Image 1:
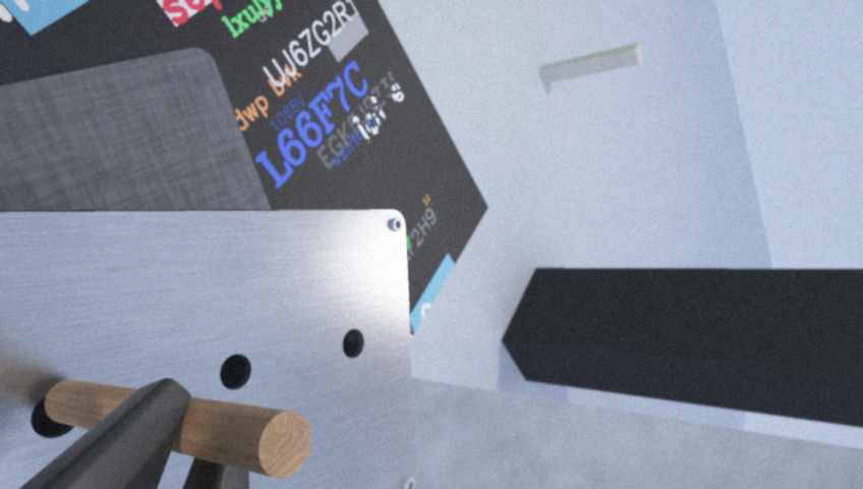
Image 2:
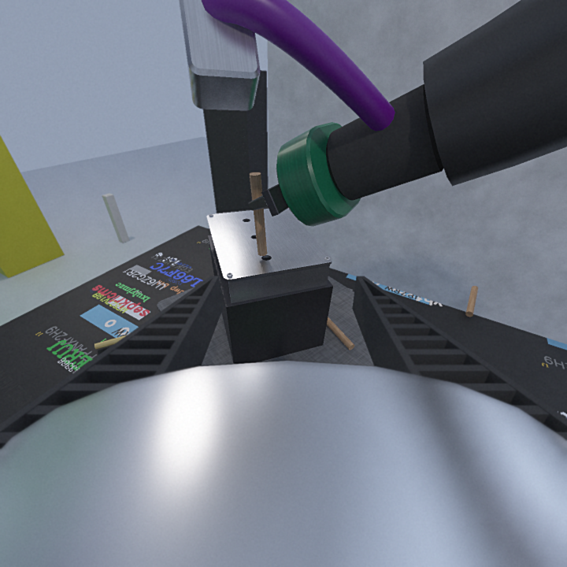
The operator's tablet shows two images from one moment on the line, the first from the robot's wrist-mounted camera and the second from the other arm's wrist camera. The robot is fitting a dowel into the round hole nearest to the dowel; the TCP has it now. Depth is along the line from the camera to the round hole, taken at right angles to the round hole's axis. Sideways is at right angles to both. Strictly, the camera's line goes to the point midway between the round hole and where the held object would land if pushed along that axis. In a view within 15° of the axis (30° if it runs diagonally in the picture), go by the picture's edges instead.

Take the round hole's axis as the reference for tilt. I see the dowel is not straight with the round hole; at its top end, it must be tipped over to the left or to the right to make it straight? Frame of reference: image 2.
It must be tipped to the right.

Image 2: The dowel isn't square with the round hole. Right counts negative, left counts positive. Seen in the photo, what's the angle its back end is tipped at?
3°

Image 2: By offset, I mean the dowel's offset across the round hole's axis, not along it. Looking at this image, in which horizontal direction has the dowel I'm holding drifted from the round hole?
To the left.
